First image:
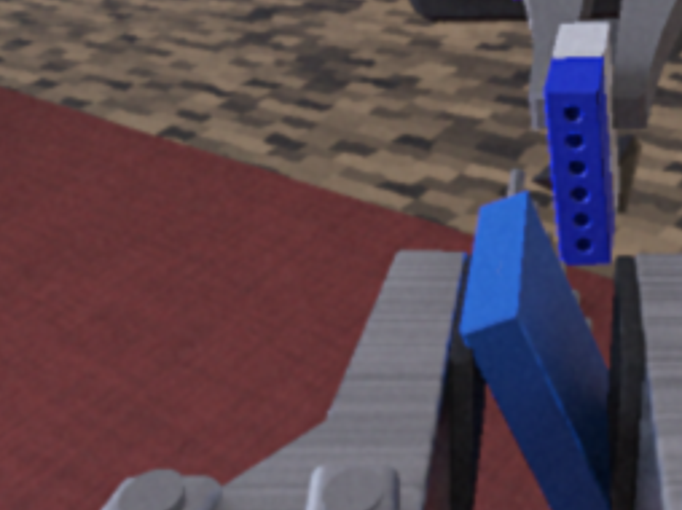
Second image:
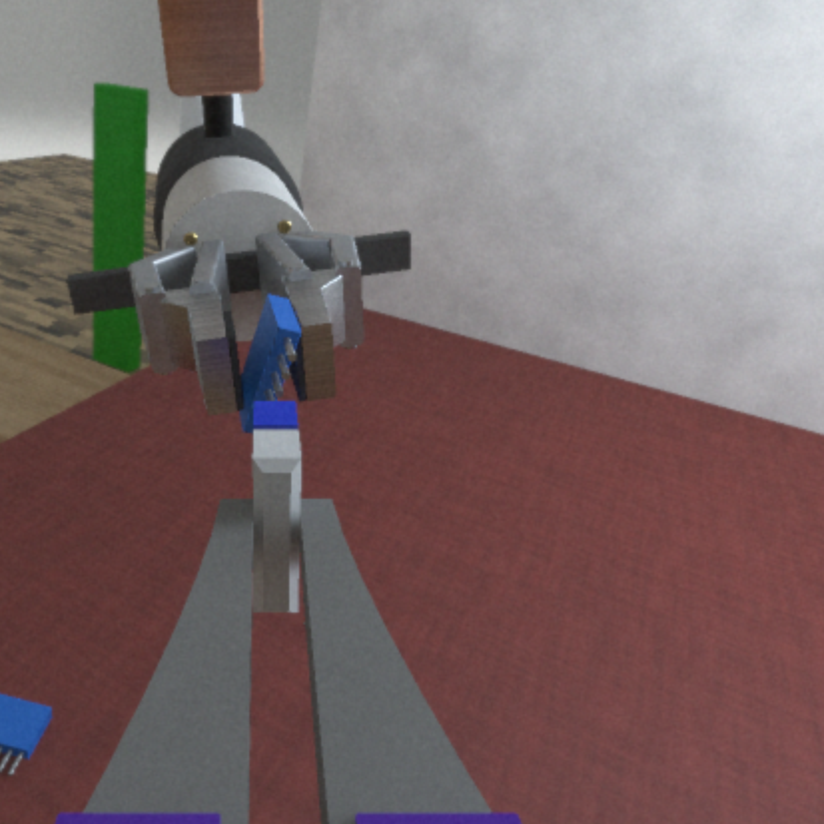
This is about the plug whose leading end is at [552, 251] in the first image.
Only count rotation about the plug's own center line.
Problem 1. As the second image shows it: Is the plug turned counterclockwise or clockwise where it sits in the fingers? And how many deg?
clockwise, 23°
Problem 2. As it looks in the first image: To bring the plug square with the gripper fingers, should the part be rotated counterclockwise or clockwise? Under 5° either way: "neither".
clockwise
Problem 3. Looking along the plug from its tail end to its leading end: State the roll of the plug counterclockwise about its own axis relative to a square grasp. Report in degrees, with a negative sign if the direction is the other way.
+23
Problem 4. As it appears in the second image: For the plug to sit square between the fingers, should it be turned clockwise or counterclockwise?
counterclockwise
